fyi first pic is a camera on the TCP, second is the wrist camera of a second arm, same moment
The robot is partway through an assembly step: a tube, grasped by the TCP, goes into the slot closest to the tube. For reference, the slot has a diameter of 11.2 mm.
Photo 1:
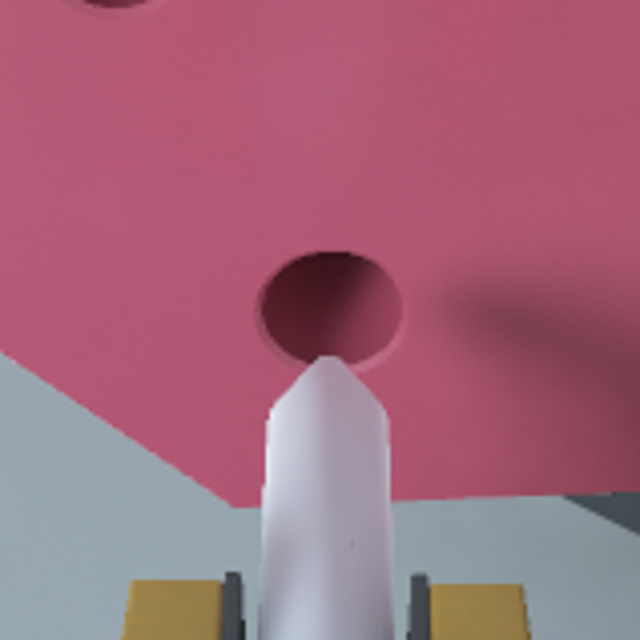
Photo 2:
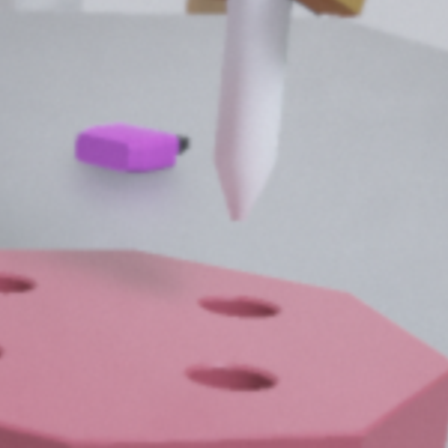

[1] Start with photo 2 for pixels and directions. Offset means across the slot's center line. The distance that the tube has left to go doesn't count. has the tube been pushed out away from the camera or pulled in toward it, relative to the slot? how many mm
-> pulled in toward the camera, 4 mm
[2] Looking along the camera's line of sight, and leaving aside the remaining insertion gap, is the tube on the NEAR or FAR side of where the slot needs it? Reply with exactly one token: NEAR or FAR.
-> NEAR
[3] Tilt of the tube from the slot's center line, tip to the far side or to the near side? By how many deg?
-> far side, 1°
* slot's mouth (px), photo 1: (332, 314)
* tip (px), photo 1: (328, 366)
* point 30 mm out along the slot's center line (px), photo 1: (330, 562)
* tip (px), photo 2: (238, 219)
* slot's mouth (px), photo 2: (239, 306)
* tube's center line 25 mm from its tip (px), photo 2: (257, 24)
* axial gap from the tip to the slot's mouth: 13 mm
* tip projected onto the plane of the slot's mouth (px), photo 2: (228, 311)
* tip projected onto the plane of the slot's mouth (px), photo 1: (329, 272)
